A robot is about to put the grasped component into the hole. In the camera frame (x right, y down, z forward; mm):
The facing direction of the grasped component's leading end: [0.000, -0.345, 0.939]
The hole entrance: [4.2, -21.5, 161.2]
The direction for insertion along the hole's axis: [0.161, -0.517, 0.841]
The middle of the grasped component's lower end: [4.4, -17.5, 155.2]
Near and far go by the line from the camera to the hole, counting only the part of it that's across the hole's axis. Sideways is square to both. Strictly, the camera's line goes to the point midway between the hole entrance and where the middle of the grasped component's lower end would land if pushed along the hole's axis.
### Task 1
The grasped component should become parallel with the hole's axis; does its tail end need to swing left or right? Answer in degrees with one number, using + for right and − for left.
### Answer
-6
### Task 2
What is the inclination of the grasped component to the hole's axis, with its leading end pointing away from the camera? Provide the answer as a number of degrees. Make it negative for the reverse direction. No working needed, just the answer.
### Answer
14
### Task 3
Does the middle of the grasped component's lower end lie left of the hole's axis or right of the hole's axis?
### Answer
Right
